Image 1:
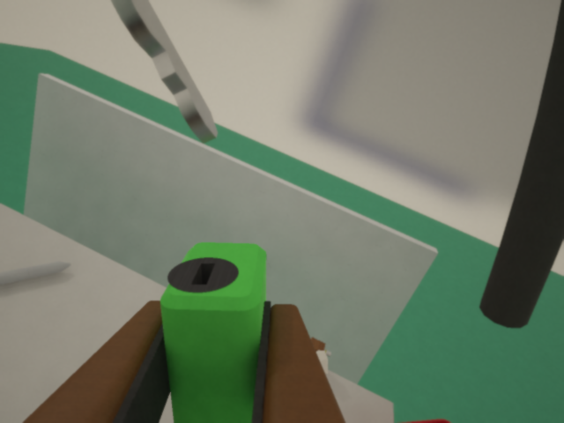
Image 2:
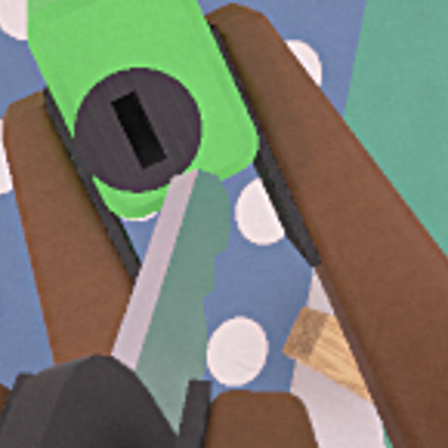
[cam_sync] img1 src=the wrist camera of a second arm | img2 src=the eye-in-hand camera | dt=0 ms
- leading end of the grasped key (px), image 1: (210, 138)
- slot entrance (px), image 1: (203, 273)
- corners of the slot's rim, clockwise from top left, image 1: (201, 263), (215, 263), (206, 285), (191, 284)
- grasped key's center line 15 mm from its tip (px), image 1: (158, 48)
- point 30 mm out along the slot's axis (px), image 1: (194, 118)
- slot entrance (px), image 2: (138, 130)
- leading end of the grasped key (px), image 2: (210, 189)
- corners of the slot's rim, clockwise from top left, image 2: (110, 102), (135, 90), (167, 158), (142, 170)
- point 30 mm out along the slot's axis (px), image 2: (170, 186)
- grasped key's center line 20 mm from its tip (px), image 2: (167, 339)
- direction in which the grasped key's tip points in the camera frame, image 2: [0.09, -0.47, 0.88]
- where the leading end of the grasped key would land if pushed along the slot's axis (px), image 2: (174, 138)
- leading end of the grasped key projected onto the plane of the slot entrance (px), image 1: (217, 280)
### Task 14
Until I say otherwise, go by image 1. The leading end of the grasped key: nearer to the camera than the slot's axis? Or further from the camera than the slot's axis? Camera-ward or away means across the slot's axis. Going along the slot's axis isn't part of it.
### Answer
nearer
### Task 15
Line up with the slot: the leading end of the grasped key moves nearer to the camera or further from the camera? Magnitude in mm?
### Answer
3.2 mm further
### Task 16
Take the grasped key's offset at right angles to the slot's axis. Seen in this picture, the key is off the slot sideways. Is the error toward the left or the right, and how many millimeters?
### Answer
Toward the right, 2.5 mm
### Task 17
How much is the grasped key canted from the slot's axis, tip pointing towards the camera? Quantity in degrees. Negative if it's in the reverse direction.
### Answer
-8
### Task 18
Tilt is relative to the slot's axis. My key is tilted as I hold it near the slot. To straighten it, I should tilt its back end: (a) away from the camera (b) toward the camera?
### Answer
a
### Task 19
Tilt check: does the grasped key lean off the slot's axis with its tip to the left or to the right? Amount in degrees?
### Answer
27° right
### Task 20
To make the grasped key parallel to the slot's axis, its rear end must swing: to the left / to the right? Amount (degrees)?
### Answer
27° right
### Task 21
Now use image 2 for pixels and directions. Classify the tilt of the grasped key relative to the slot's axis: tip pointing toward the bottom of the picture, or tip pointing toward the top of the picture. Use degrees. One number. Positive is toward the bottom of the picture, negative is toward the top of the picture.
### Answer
-22
